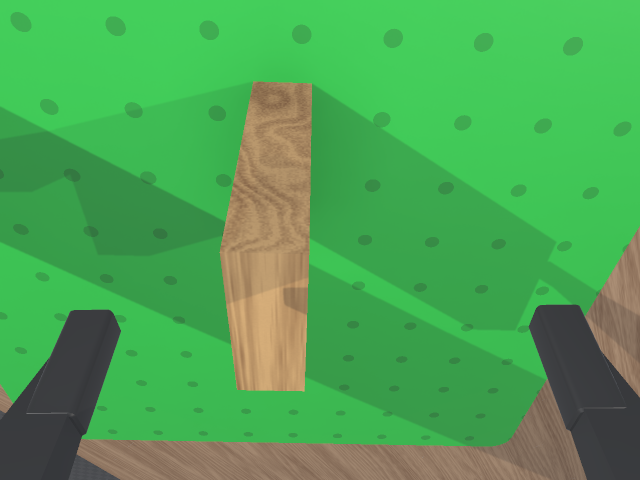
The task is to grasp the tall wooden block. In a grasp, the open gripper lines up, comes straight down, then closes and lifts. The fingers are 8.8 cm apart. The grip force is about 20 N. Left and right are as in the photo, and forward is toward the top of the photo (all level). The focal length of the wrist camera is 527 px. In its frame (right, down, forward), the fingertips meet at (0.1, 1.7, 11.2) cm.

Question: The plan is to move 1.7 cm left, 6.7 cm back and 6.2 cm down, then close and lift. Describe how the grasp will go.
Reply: It's held firmly, and lifts cleanly.

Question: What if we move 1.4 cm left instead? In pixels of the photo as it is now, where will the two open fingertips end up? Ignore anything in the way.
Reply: (51, 320) and (464, 316)

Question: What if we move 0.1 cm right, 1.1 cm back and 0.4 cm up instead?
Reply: (132, 364) and (528, 360)

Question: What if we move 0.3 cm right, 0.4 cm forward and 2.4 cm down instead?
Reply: (155, 232) and (519, 227)

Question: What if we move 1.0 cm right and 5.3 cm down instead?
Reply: (204, 174) and (511, 170)

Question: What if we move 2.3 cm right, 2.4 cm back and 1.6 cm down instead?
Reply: (245, 328) and (576, 324)

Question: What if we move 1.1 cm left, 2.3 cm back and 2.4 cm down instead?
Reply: (125, 302) and (444, 298)
